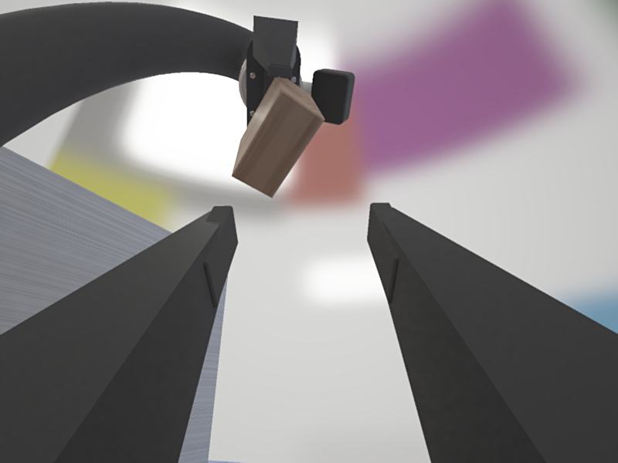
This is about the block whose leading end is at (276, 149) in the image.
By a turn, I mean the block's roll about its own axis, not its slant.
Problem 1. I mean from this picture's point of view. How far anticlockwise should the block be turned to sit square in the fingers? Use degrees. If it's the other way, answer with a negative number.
28
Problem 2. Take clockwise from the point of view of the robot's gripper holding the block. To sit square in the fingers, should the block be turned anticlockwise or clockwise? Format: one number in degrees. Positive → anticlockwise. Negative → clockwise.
-28
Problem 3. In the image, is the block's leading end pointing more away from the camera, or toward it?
Toward
